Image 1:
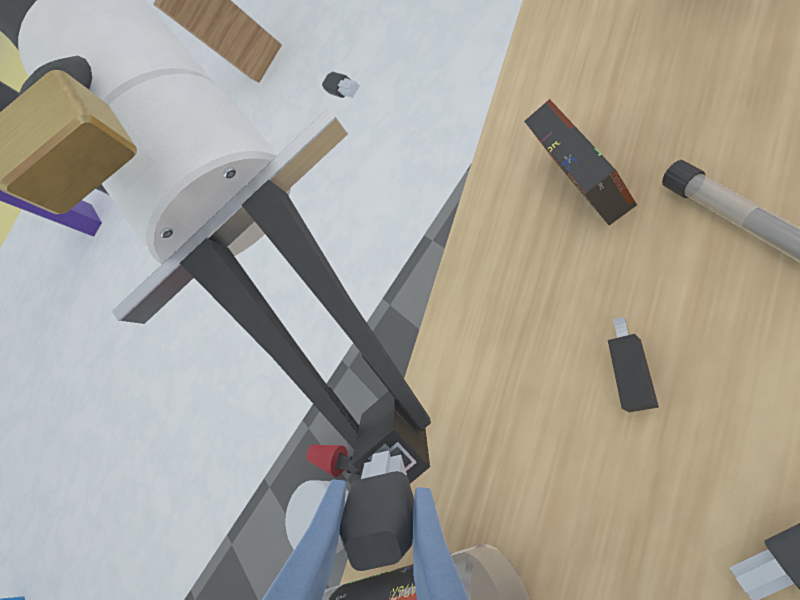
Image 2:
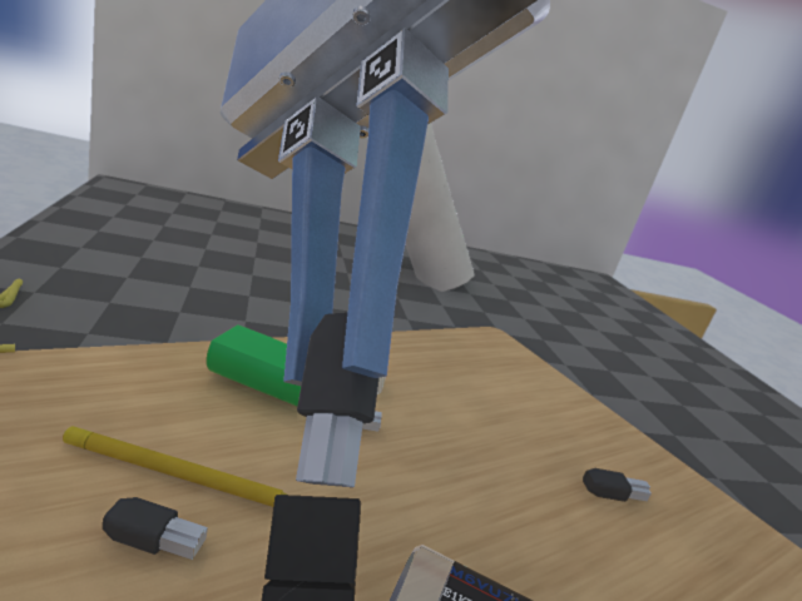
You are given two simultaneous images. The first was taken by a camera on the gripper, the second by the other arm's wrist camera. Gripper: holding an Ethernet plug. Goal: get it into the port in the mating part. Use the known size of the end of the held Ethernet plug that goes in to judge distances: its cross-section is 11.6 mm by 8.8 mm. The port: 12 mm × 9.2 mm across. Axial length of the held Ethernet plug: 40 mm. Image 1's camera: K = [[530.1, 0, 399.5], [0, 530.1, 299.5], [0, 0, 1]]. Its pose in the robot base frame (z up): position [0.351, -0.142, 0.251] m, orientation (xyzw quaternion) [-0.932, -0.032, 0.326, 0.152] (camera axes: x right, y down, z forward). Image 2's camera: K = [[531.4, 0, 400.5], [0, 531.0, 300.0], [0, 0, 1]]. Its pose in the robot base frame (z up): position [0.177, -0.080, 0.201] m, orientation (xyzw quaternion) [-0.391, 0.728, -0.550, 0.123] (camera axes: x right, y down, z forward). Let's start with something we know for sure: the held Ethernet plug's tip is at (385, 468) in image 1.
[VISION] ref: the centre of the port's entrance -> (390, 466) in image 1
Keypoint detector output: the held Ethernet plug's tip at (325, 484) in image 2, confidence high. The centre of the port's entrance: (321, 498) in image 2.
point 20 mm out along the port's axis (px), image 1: (389, 498)
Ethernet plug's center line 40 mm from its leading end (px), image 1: (373, 550)
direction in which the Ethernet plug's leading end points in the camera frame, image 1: [0.05, -0.17, 0.98]
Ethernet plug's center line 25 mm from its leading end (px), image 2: (341, 377)
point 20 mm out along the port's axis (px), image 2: (329, 409)
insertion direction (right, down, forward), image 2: [-0.05, 0.92, -0.39]
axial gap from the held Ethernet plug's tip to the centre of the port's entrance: 3 mm
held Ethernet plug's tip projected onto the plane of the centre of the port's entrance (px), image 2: (323, 497)
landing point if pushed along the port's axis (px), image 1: (385, 464)
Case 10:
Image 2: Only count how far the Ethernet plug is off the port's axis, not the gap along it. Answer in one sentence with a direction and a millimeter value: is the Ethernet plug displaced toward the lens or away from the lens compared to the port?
It is displaced 2 mm toward the lens.
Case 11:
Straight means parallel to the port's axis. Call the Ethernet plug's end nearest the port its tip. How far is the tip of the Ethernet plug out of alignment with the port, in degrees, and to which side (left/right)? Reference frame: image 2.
3.3 degrees, left
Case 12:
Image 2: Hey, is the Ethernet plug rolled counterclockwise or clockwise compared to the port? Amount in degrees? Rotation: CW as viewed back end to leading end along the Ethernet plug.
clockwise, 26.6 degrees
